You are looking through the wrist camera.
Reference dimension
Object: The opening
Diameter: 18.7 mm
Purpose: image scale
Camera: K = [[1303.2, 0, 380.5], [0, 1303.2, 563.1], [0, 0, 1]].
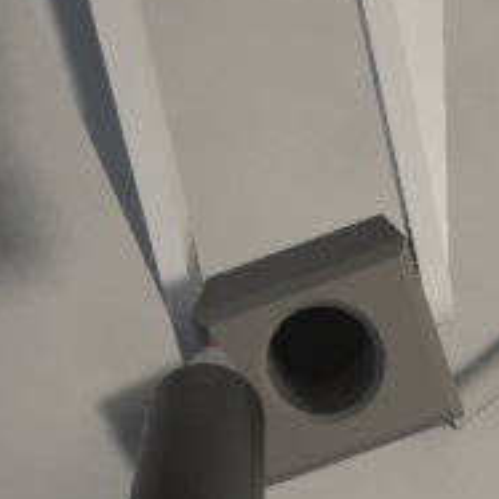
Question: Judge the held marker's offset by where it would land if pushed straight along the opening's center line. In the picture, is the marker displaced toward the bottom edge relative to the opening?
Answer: No
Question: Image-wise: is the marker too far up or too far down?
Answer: Too far up
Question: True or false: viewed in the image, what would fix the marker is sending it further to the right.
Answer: True
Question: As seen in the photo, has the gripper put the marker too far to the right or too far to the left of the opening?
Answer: It has put it too far to the left.
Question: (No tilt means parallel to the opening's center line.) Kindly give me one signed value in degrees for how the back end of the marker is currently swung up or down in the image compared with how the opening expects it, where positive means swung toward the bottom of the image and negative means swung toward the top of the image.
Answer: +9°
